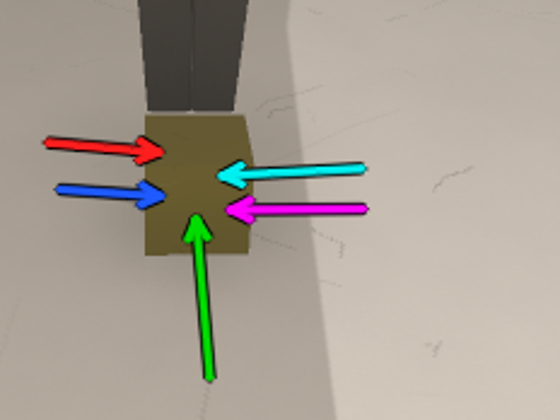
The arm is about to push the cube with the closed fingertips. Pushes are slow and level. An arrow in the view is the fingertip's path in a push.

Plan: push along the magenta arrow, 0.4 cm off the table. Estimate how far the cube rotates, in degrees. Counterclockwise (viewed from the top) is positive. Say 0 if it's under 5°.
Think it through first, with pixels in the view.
The push goes from (363, 208) to (231, 209).
In the view, it goes mostly left.
The center of mass is at (195, 183). Projected to the push's height, it's at (195, 209).
The push's line passes through the center of mass.
Pushing left, through the center of mass, slides it with almost no turn.
Answer: 0
